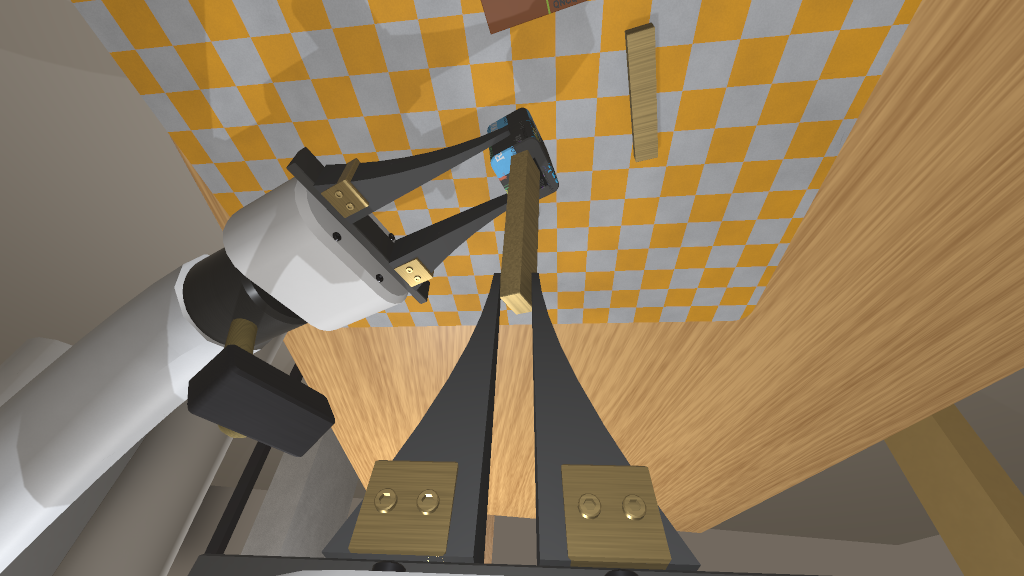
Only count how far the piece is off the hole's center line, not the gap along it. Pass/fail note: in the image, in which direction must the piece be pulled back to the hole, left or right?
Right
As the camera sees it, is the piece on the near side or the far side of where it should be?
the near side
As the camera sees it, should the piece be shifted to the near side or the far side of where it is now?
the far side
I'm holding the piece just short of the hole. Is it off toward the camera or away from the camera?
It's off toward the camera.
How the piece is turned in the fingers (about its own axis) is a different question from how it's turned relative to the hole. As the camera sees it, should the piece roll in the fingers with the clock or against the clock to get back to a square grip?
with the clock
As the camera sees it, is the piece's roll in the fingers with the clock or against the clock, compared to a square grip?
against the clock
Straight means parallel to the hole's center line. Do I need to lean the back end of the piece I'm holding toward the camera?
Yes.
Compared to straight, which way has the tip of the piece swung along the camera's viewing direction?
Toward the camera
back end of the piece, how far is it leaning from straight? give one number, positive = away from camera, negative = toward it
+12.1°
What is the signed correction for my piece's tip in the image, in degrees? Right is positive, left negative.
-11.6°
